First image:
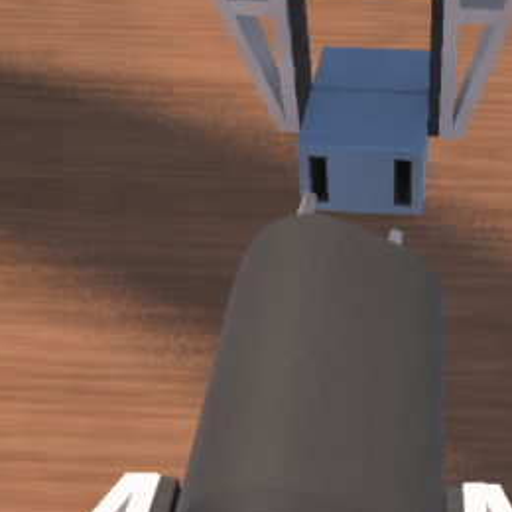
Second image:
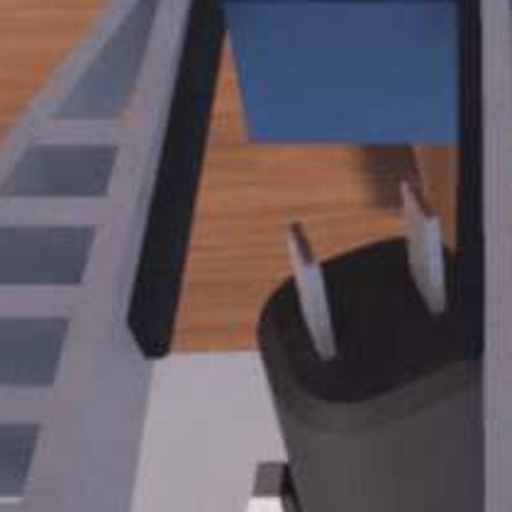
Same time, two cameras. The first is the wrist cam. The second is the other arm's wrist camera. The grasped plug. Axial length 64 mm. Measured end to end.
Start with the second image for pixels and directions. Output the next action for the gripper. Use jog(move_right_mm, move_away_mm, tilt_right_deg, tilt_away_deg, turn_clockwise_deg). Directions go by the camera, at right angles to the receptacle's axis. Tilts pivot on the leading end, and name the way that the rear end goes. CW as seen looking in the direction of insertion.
jog(0.7, 1.6, -2, 2, -24)
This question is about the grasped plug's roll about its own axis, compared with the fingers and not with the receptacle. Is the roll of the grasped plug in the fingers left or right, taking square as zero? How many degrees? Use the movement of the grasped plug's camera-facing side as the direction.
Right, 24 degrees
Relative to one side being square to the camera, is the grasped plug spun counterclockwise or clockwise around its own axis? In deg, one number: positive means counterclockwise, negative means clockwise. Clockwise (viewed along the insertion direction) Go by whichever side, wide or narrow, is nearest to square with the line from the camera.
-14
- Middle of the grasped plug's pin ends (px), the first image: [346, 229]
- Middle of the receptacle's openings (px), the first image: [360, 181]
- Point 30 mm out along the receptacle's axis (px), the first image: [339, 304]
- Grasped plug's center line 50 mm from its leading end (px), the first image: [314, 488]
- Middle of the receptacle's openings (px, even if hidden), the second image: [358, 102]
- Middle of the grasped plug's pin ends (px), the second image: [361, 220]
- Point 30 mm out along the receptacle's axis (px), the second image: [374, 290]
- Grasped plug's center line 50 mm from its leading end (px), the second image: [398, 472]
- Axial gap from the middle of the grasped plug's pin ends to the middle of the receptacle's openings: 15 mm
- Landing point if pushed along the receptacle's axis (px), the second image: [351, 116]
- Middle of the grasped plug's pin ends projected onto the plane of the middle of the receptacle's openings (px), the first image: [357, 170]
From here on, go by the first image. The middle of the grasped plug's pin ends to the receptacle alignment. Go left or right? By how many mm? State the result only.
Right, 1 mm
